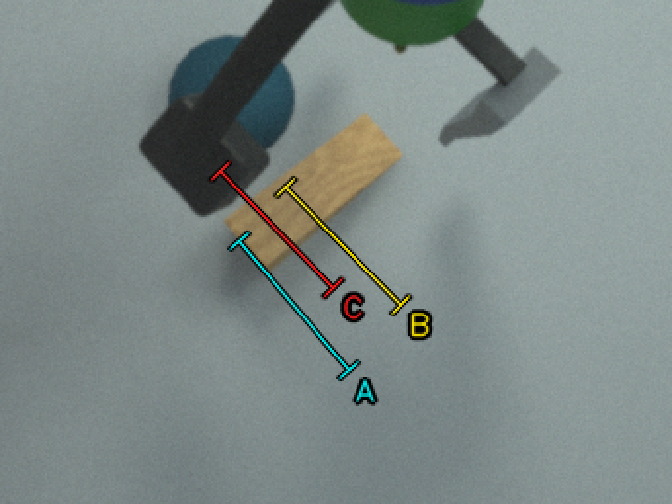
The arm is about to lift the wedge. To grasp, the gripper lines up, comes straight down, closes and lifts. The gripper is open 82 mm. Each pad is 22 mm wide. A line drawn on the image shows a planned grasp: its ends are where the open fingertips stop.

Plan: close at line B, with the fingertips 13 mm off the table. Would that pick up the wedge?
No.
